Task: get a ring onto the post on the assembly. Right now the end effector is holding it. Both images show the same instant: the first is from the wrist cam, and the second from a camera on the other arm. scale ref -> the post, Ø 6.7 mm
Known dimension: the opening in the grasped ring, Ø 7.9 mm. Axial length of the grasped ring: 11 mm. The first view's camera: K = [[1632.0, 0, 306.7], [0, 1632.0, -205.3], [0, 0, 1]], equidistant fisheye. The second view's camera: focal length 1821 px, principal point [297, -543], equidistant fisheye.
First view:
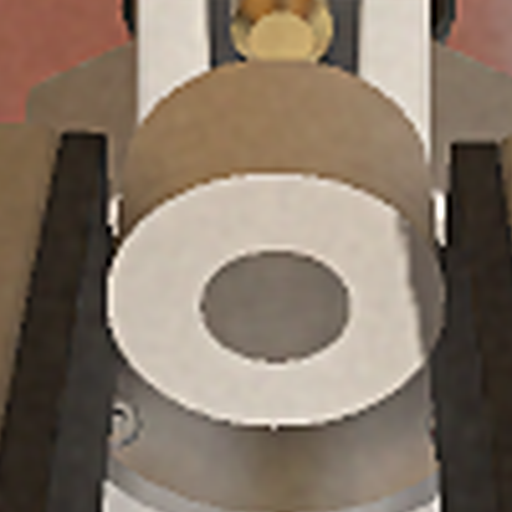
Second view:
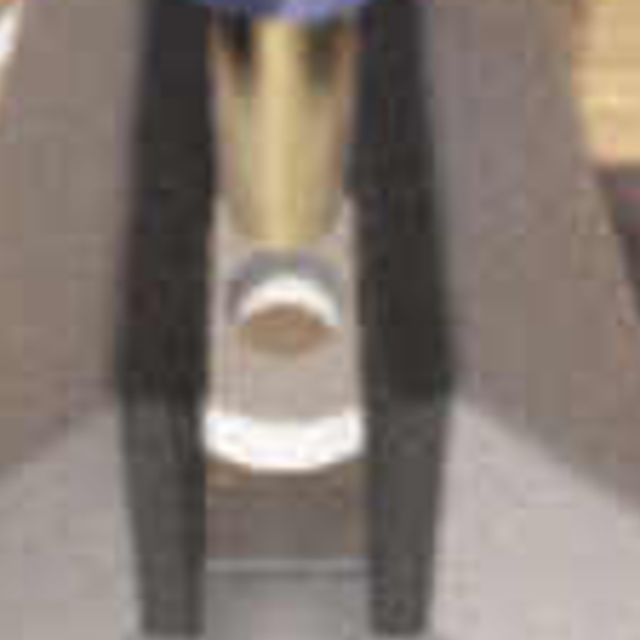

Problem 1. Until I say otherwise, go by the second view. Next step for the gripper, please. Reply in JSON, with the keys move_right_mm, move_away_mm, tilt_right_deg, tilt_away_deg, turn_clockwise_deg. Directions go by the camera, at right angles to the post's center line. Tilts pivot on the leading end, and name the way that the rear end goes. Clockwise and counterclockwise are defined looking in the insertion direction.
{"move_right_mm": -0.1, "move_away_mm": -0.1, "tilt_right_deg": 0, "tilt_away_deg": -2, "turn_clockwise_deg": 0}
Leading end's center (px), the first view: [277, 184]
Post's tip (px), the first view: [281, 39]
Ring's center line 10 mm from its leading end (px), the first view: [276, 295]
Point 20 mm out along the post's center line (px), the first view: [277, 235]
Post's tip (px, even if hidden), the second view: [283, 208]
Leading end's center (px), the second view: [285, 301]
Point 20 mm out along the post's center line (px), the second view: [284, 325]
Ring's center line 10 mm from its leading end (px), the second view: [284, 347]
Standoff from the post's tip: 15 mm
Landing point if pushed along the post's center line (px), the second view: [285, 207]
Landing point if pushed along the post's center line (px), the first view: [280, 39]
